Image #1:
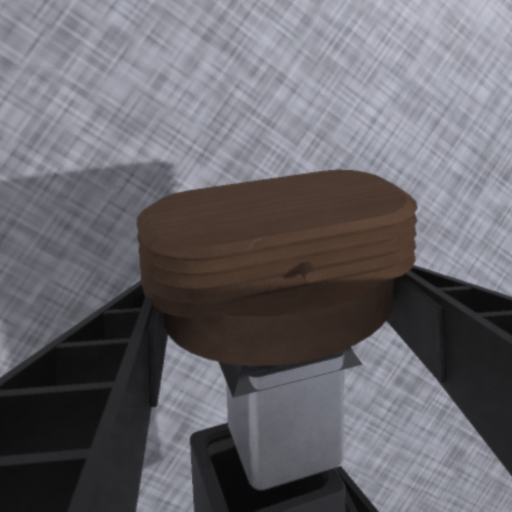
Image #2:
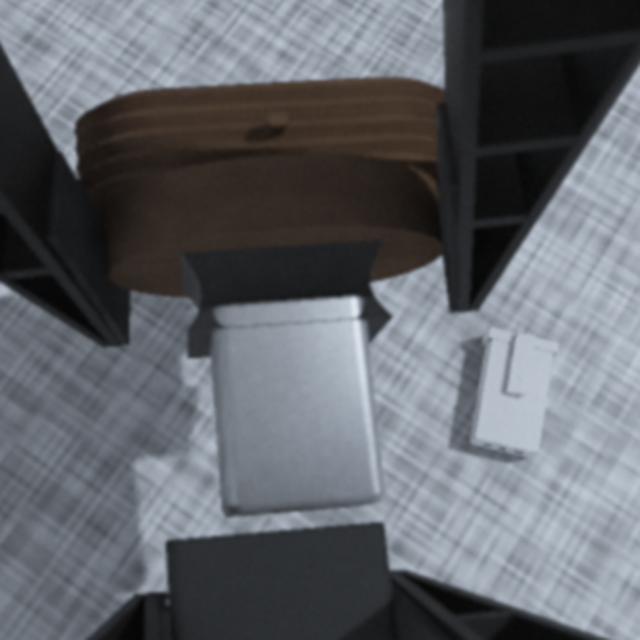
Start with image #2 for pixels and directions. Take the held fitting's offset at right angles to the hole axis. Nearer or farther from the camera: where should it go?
nearer

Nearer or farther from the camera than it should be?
farther

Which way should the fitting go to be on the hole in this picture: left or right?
left

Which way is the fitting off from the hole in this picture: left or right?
right
